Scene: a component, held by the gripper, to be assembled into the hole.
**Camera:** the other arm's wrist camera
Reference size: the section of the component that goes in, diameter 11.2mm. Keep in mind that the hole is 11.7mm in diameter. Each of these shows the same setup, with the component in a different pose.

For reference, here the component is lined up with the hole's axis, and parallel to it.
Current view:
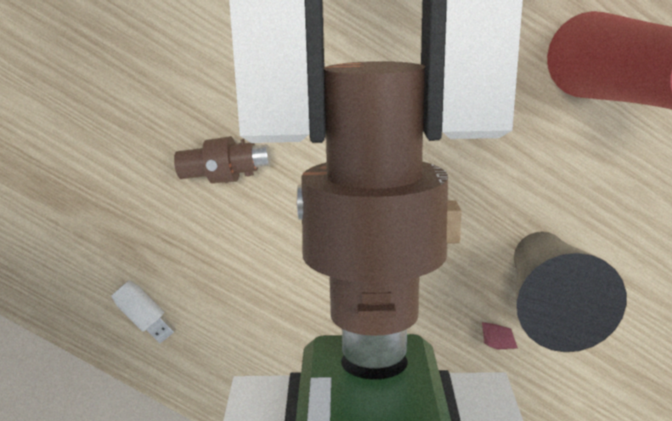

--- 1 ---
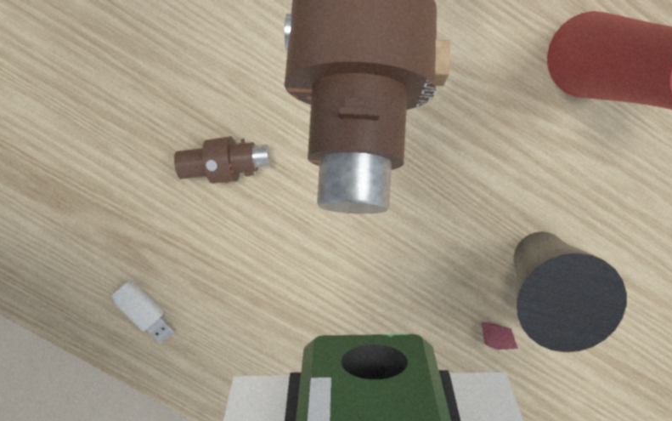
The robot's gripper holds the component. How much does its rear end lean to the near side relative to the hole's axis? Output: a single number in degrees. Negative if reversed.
-28
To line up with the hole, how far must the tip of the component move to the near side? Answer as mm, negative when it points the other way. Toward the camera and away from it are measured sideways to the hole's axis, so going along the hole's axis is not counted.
-3.7
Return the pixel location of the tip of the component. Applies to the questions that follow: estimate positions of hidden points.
(352, 208)
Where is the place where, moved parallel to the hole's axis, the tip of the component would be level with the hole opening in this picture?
(355, 372)
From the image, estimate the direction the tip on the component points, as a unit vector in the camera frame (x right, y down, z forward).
[-0.06, 0.99, -0.09]

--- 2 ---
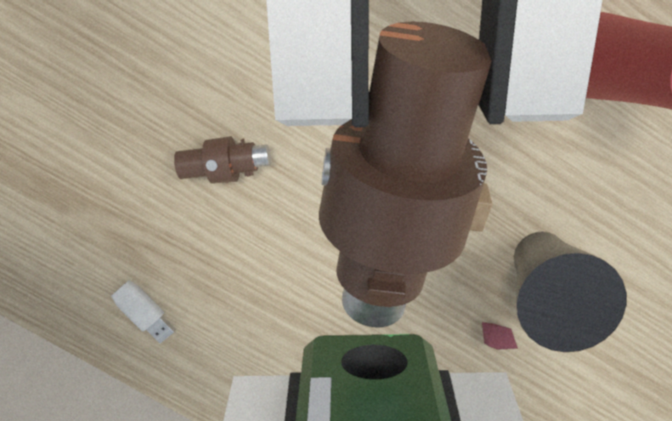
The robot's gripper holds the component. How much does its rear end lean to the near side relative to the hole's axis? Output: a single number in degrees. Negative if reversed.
18
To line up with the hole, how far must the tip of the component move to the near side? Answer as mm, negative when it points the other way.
3.9
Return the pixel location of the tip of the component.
(372, 305)
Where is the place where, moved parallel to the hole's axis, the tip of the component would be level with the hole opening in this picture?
(372, 349)
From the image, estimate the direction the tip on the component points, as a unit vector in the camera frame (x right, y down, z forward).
[-0.14, 0.75, 0.65]

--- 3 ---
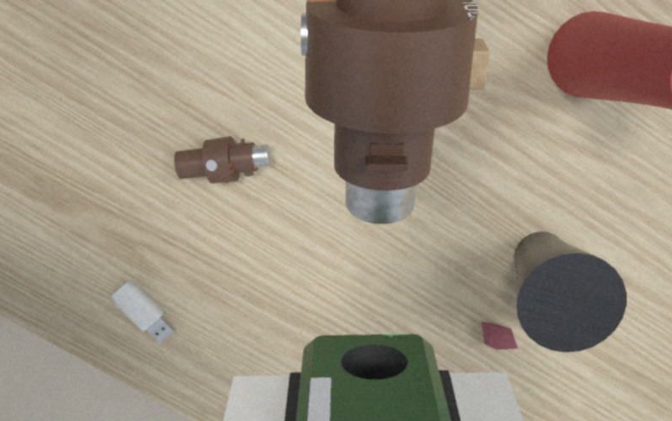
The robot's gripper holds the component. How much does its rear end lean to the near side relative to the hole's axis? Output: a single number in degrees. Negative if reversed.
14
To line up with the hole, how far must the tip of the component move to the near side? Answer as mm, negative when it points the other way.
1.6
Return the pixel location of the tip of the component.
(379, 205)
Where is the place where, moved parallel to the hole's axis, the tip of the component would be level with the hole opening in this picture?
(379, 356)
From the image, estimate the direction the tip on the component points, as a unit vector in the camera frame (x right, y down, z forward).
[-0.01, 0.80, 0.60]

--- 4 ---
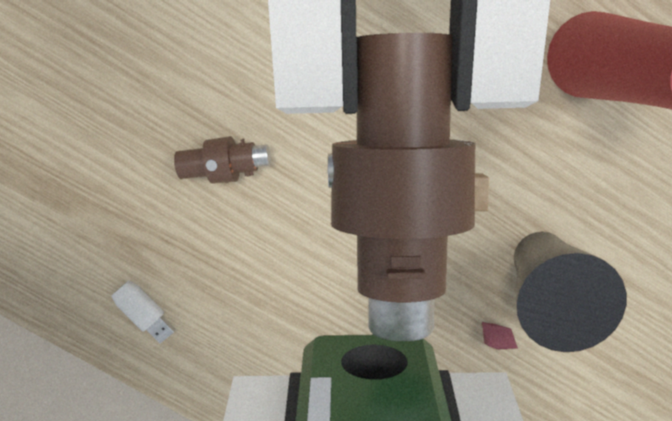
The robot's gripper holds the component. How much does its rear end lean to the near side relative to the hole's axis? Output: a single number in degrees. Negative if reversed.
-9
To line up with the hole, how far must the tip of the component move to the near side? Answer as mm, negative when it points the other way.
0.4
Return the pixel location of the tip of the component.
(400, 329)
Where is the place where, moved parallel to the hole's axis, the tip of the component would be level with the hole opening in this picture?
(400, 360)
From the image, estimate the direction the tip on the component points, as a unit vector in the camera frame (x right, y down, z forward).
[0.01, 0.97, 0.24]
